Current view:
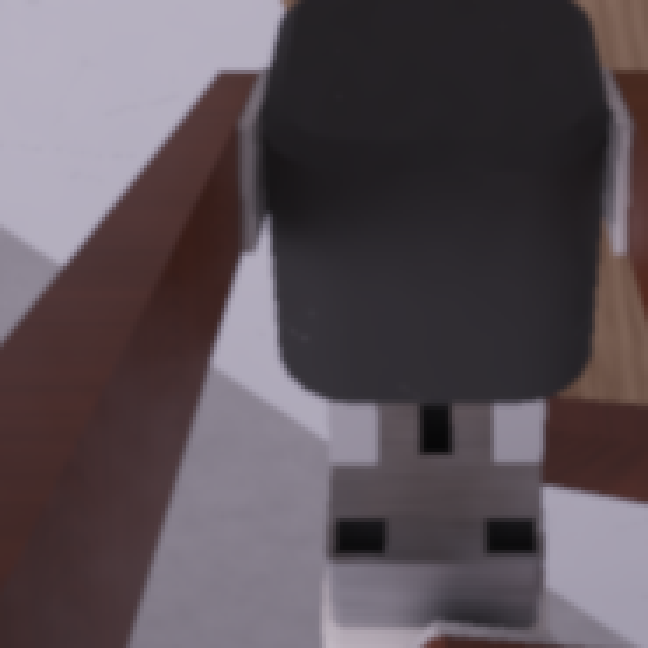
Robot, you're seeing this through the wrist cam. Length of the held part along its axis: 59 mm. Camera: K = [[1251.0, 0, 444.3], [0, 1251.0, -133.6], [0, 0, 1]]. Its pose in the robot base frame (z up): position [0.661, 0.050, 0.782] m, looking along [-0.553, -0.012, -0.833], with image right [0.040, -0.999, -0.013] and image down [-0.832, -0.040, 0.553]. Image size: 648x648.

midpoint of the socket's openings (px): (435, 473)
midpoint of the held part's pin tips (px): (436, 395)
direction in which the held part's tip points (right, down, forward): [0.00, 0.90, 0.44]
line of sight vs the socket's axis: 29°
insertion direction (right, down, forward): [-0.01, 0.82, 0.58]
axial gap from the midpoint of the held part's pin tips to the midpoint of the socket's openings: 21.3 mm
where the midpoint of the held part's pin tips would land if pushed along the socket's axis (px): (435, 475)
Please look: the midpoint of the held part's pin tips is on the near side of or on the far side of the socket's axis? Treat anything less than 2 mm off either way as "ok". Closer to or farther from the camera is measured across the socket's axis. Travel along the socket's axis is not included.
ok
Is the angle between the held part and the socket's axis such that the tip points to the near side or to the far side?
near side
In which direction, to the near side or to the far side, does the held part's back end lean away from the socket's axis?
far side
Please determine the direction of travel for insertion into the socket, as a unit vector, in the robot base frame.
[-1.00, -0.03, -0.03]
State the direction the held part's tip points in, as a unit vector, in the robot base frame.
[-0.99, -0.04, 0.13]
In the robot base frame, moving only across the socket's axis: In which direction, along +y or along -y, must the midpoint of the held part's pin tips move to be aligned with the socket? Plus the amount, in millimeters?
0.0 mm
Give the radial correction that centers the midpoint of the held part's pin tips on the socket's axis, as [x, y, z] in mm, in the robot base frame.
[0.0, 0.0, -0.4]
